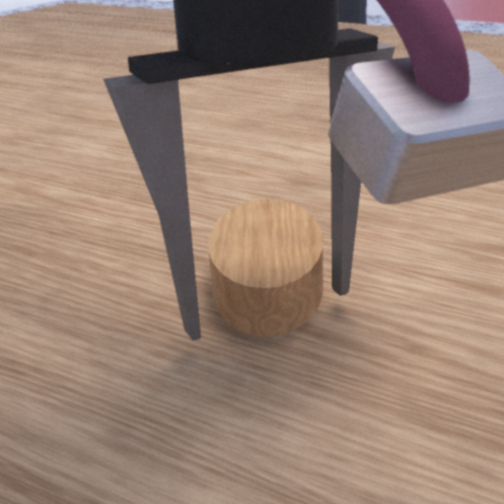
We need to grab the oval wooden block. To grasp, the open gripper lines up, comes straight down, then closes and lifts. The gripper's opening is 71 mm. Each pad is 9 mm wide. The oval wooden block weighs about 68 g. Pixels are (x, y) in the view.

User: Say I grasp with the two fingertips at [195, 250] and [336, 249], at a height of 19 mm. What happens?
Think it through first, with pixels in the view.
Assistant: Way in: clear.
The fingers overlap it by 7 mm from their tips.
Width at the pads: 56 mm
Once gripped, the pads press on it head-on.
Weight: about 68 g
Center of mass: [266, 260], 1 mm horizontally from the middle of where it's gripped
The pads can hold that.
Answer: It's held firmly, and lifts cleanly.
